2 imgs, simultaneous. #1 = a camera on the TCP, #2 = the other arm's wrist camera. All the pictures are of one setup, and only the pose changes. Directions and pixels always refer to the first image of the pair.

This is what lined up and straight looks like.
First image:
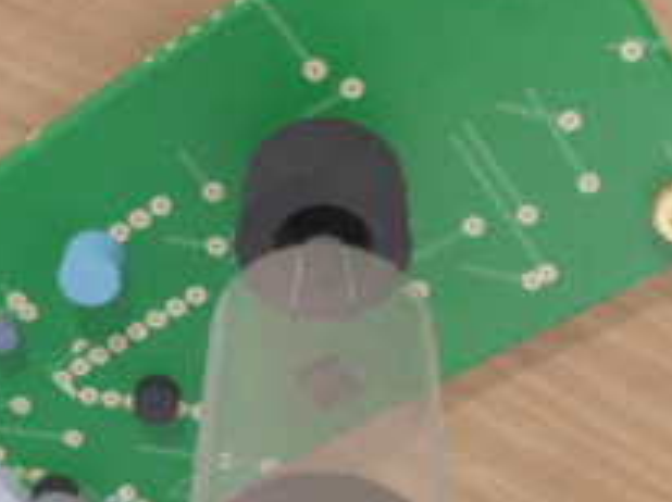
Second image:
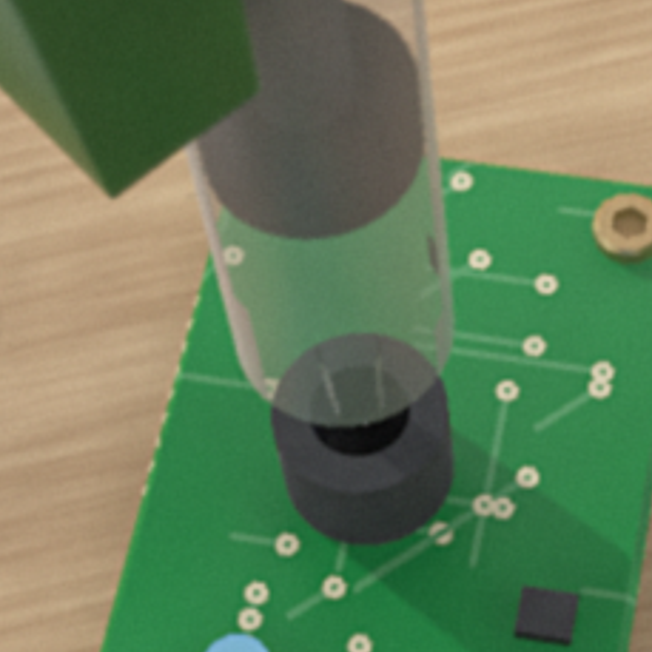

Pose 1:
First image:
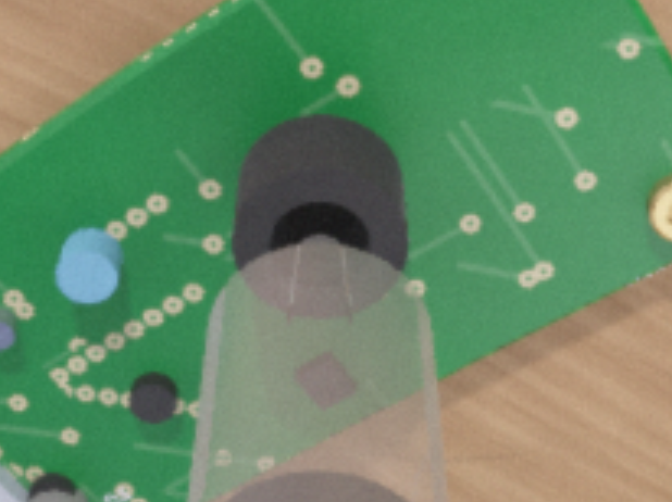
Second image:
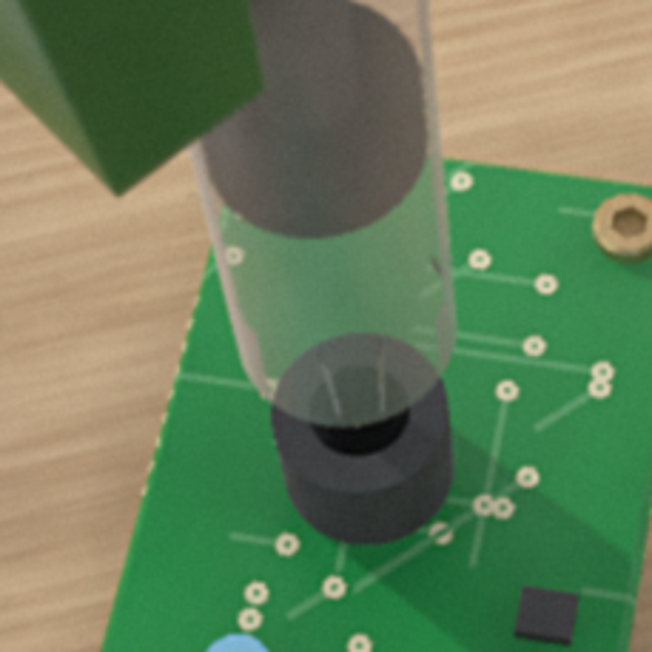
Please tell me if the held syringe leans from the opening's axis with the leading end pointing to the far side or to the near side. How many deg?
0.0°
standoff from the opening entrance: 1.3 mm

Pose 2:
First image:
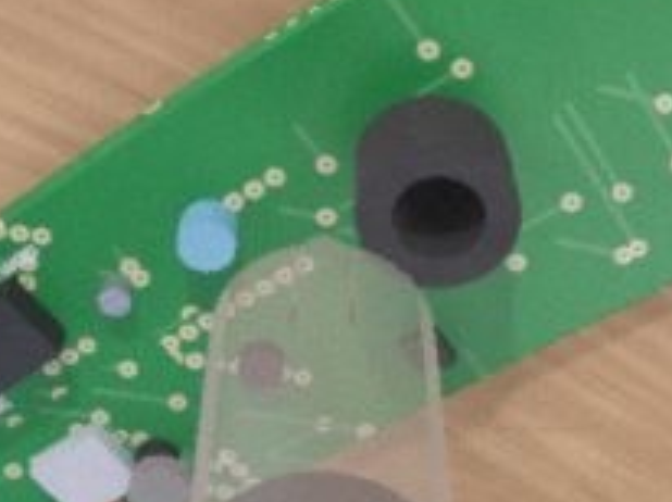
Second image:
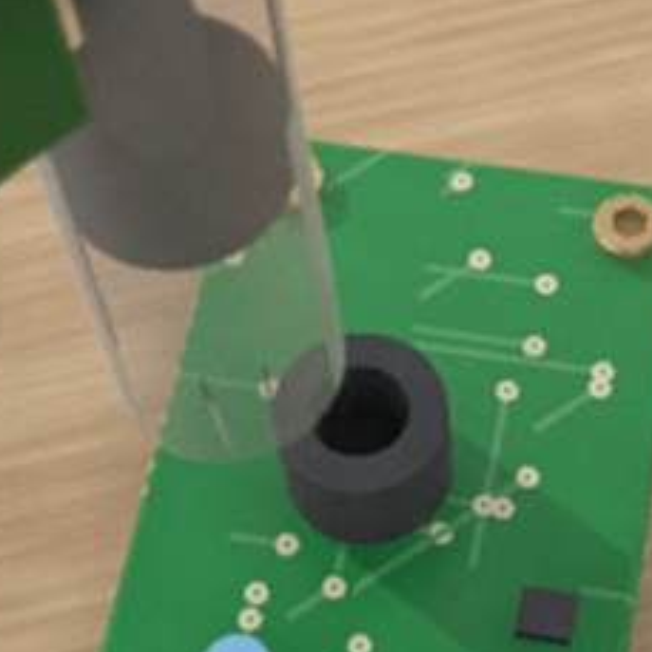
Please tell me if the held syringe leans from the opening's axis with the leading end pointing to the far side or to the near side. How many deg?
0.0°
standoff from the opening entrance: 8.1 mm

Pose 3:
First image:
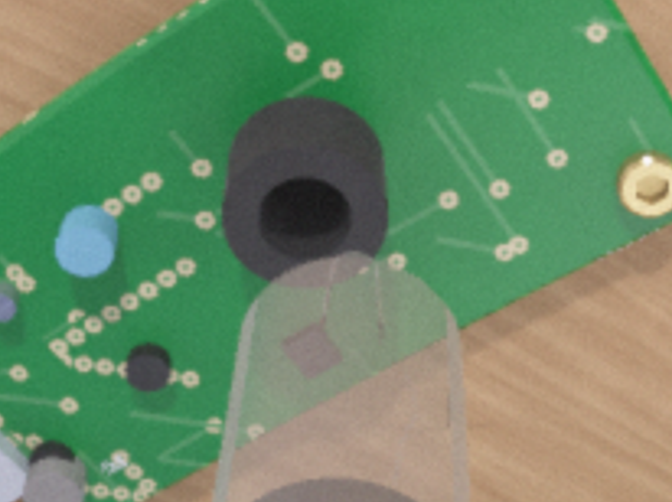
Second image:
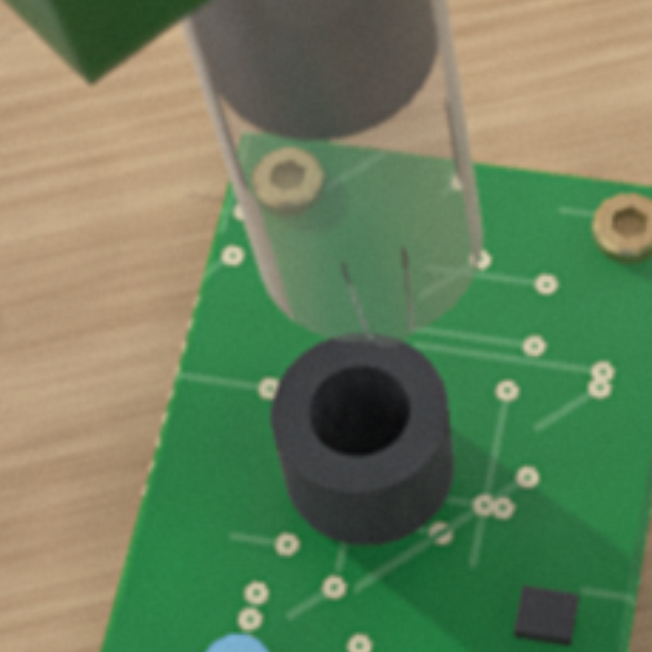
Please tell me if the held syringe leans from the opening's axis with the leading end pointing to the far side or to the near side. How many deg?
1.4° to the far side
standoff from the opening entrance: 8.6 mm

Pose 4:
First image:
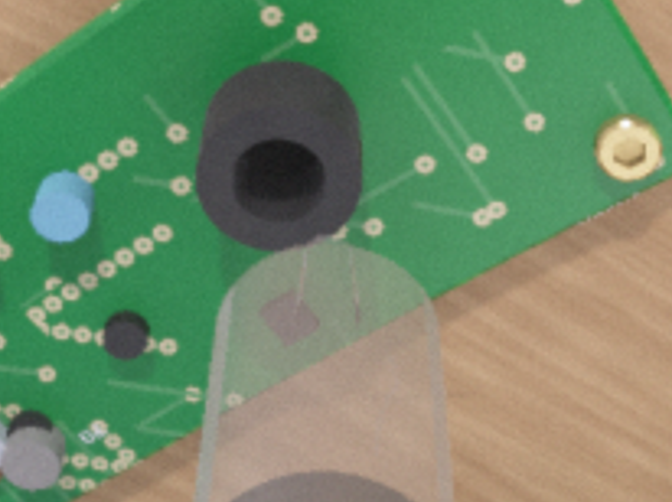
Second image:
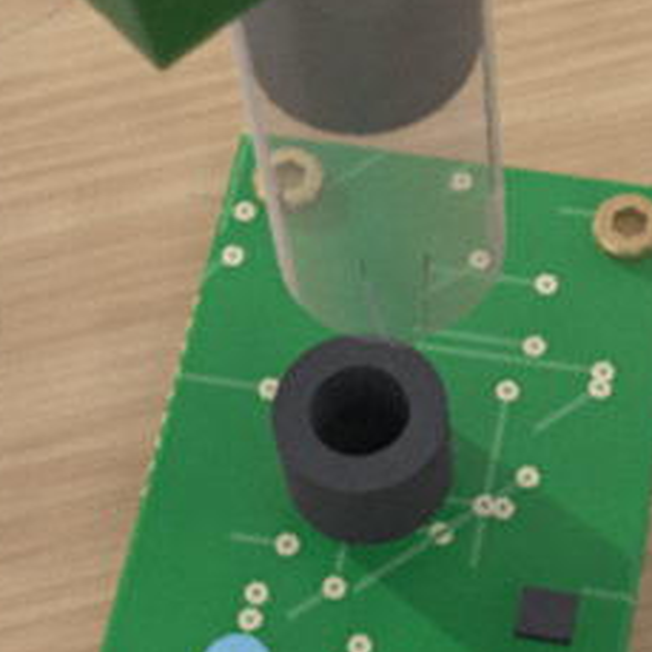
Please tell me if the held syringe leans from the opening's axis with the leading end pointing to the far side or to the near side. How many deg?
0.0°
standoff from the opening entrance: 10.0 mm
